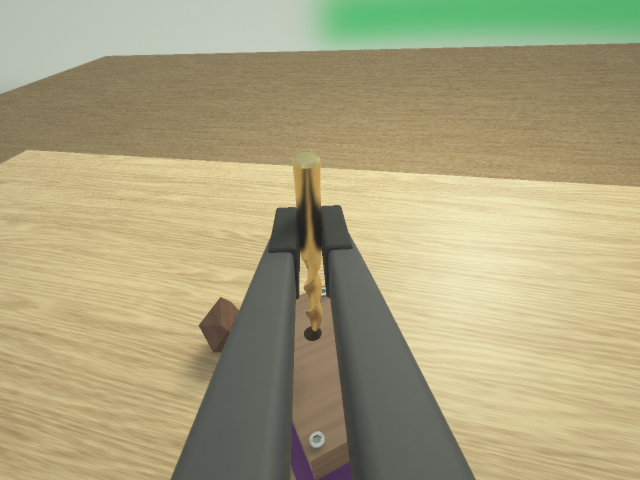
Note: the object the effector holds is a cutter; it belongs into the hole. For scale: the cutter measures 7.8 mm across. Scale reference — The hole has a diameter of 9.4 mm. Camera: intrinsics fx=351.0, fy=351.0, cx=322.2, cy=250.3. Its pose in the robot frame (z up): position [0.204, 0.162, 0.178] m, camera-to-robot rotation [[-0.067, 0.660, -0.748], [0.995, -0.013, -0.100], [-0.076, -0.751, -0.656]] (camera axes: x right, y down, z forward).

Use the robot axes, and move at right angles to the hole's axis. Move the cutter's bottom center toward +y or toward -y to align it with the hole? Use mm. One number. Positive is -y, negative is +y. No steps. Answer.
3.1
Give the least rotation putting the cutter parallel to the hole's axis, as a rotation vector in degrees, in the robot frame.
[4, -6, 0]
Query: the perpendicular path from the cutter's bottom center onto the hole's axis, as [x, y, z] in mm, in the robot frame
[-7.3, -3.1, 0.0]
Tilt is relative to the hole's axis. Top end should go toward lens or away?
away
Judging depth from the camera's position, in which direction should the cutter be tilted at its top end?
Away from the camera's position
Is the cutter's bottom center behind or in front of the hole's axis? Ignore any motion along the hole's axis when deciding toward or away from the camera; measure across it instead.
In front
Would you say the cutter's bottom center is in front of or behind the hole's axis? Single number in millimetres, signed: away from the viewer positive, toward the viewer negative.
-7.8
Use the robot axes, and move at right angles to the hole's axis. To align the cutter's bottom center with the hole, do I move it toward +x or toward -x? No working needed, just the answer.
-x
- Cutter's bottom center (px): (314, 324)
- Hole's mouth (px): (312, 333)
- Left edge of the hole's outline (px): (303, 334)
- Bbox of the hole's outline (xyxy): [303, 325, 321, 341]
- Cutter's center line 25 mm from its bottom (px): (312, 293)
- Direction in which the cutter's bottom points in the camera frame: [0.01, 0.67, 0.74]
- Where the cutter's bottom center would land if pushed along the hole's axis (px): (317, 345)
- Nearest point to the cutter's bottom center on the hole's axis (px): (309, 311)
